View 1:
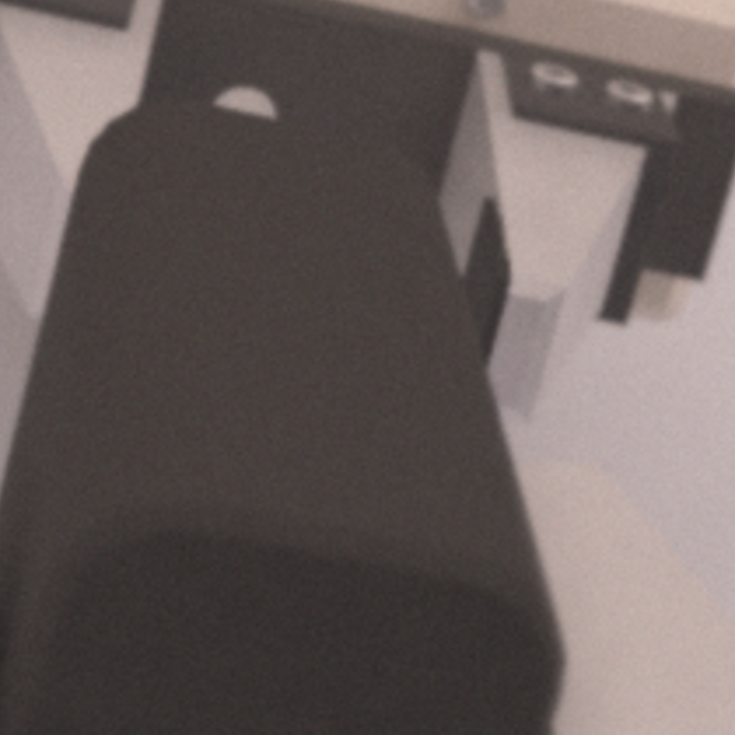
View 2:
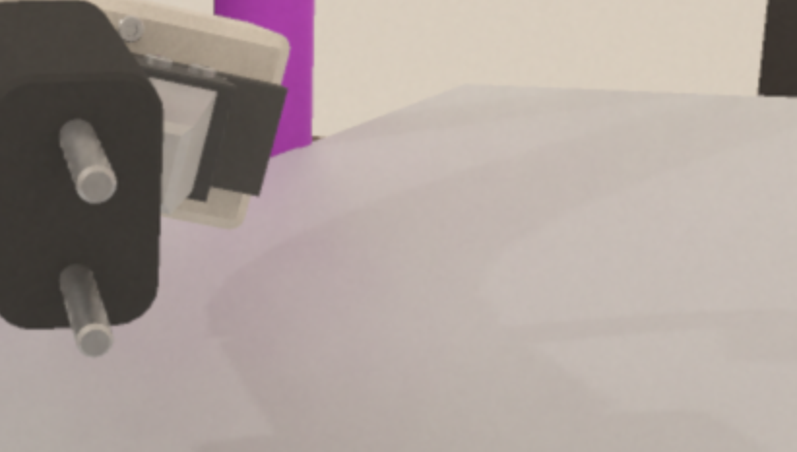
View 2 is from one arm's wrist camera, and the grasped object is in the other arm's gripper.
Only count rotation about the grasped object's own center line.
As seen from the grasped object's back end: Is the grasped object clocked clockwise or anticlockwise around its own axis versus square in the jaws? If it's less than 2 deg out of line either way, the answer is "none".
clockwise
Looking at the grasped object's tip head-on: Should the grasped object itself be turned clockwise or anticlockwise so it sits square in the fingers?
clockwise
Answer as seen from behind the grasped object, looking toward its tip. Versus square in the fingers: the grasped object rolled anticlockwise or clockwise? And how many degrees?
clockwise, 14 deg
